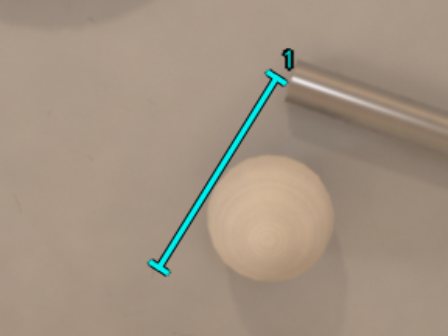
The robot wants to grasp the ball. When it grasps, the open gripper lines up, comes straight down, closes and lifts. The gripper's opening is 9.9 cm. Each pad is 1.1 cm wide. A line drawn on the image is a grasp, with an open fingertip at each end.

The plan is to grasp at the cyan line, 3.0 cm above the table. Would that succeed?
No
